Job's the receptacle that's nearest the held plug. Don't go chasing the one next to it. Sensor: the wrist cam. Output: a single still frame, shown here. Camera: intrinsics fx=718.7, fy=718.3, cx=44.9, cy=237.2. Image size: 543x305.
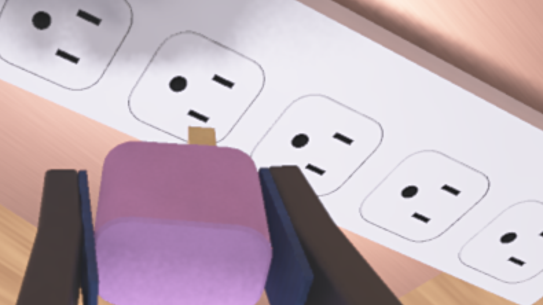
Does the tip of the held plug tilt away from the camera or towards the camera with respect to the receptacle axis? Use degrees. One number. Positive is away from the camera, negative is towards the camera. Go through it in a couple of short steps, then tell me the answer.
If it were straight, the held plug would be seen about 35° from end-on
It's seen about 31° from end-on
Its rear end leans 35 - 31 = 4° towards the camera, so its tip points away from the camera
=> 4
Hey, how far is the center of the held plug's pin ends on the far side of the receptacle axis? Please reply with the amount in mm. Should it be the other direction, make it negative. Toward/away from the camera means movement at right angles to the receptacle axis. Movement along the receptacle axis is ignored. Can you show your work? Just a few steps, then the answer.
Tip at (176, 150), receptacle at (195, 92)
Gap along the axis ≈ 37.5 mm
Pushed straight in, it lands at (161, 75)
Its miss has a component of 25.3 px towards the camera
Scale that way ≈ 3.07 px/mm
Offset = 25.3 / 3.07 = 8.2 mm
=> -8.2
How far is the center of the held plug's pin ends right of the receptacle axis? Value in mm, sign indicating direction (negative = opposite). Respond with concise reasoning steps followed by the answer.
Tip at (176, 150), receptacle at (195, 92)
Gap along the axis ≈ 37.5 mm
Pushed straight in, it lands at (161, 75)
Its miss has a component of 29.7 px left
Scale that way ≈ 3.6 px/mm
Offset = 29.7 / 3.6 = 8.2 mm
=> -8.2
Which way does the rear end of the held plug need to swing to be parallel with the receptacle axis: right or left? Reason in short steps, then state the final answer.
Tip at (176, 150)
30 mm back along its center line: (177, 223)
If it were straight, that would be at (192, 230)
The difference has a component of 13.0 px left
At about 4.81 px/mm, that's 13.0 / 4.81 = 2.7 mm
Its rear end leans asin(2.7 / 30) = 5° that way, so its tip points right
=> right
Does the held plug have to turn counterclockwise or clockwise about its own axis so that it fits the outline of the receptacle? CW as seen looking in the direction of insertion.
clockwise
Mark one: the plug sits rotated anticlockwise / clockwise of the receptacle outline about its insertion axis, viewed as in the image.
anticlockwise
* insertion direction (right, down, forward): [0.02, -0.66, 0.75]
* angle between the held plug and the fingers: 10°
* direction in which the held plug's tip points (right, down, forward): [0.13, -0.61, 0.78]
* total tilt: 7°
